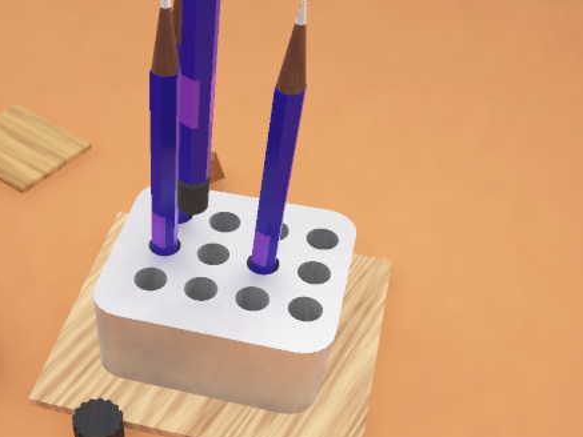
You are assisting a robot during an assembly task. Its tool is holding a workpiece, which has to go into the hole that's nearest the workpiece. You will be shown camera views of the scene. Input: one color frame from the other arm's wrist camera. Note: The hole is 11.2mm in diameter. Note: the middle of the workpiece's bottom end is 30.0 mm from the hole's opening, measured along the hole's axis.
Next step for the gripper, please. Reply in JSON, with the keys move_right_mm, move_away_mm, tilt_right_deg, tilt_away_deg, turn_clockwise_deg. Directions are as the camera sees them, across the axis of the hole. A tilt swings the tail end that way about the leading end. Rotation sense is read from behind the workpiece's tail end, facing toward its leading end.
{"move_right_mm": 3.9, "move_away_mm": -2.6, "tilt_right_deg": 0, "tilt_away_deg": 0, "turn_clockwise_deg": 0}

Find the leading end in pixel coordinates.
(192, 207)

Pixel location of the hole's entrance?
(200, 288)

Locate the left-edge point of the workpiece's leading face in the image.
(180, 207)

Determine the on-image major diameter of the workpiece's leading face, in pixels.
24

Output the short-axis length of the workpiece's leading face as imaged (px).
16

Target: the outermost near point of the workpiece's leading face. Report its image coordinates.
(192, 215)

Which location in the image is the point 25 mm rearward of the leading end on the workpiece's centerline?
(196, 129)

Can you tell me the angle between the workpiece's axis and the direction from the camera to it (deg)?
52

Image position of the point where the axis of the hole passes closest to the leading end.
(205, 213)

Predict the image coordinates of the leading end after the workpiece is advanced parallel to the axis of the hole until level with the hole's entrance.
(189, 282)

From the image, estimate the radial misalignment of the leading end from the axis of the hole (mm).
5
